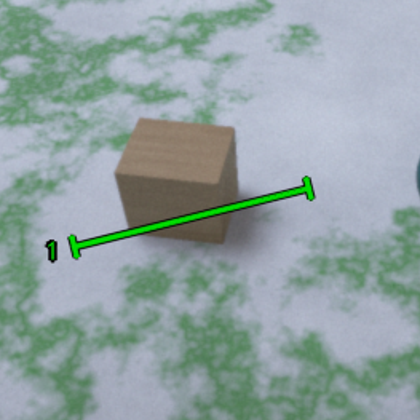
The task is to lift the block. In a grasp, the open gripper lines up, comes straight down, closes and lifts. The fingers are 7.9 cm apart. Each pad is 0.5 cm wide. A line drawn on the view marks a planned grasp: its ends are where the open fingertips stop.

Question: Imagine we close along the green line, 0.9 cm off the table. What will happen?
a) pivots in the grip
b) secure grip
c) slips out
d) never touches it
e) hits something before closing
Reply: c
